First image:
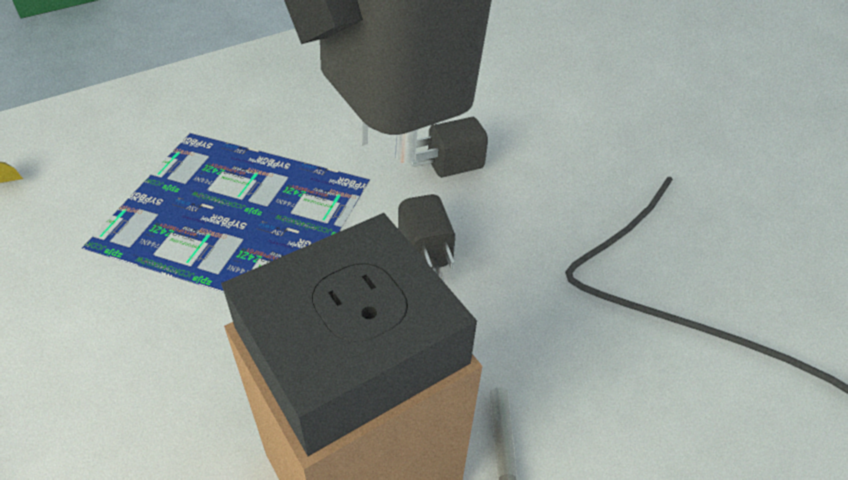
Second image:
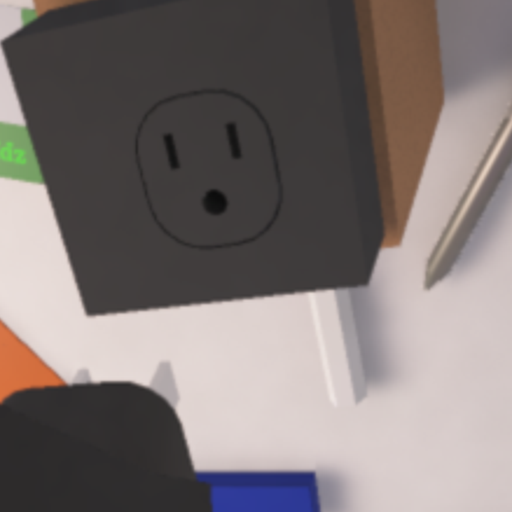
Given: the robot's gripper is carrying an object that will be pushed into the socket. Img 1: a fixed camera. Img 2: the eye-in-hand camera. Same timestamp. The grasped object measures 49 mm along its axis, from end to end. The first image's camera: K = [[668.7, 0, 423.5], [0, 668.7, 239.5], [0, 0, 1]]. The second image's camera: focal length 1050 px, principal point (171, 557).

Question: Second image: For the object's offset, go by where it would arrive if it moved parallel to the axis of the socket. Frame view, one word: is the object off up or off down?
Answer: down
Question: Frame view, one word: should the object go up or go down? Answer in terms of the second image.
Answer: up
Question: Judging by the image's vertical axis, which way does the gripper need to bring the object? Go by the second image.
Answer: Up
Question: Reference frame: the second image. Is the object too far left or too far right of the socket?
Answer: right
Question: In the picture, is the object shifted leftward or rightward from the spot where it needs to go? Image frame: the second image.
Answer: It's shifted rightward.
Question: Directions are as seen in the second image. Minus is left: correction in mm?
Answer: -8.3 mm
